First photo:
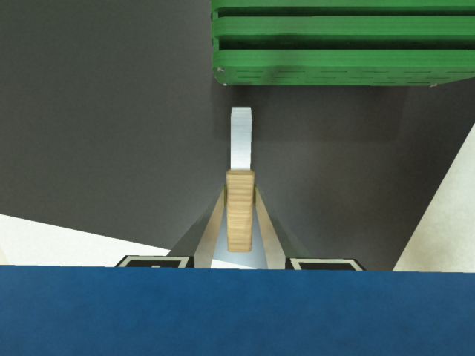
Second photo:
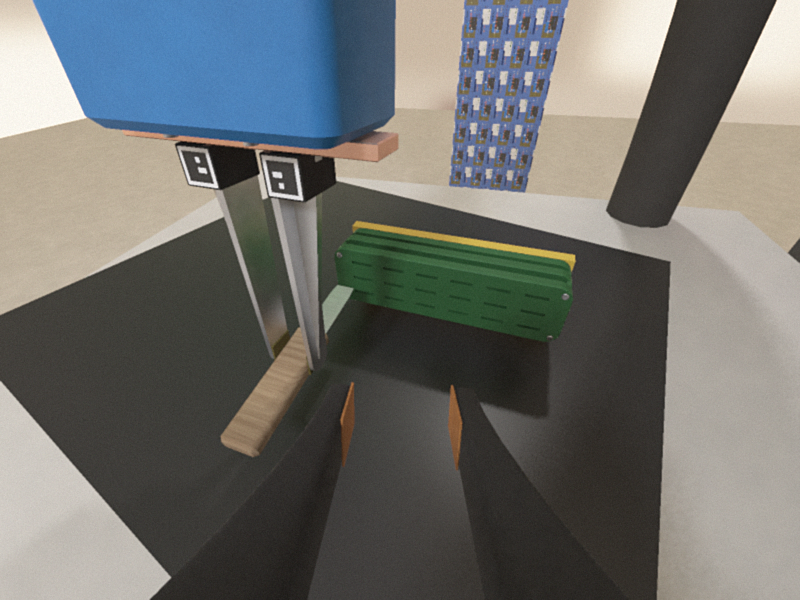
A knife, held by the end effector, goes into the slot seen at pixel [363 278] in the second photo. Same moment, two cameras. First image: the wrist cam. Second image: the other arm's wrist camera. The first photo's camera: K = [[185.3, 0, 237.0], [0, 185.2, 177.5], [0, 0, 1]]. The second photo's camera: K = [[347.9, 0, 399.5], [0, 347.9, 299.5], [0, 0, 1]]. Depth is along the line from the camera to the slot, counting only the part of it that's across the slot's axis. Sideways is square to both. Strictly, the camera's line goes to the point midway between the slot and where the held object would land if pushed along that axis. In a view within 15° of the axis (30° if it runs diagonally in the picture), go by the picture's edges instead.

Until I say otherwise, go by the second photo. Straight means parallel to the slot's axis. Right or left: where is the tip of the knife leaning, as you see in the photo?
left
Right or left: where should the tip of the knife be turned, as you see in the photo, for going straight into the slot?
right
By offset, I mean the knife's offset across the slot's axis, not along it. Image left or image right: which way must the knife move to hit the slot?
Image right
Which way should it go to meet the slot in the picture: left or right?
Right
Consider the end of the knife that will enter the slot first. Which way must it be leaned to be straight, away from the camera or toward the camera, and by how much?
Away from the camera, 5°
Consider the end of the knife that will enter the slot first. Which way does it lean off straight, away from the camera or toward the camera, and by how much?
Toward the camera, 5°
